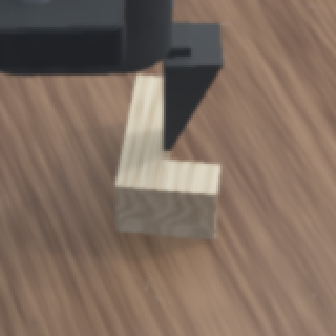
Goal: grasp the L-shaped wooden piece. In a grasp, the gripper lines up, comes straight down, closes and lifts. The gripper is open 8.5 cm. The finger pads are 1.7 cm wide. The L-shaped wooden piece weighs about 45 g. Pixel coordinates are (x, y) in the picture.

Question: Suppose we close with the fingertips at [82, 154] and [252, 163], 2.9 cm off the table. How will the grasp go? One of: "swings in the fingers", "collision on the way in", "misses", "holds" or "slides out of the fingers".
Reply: holds
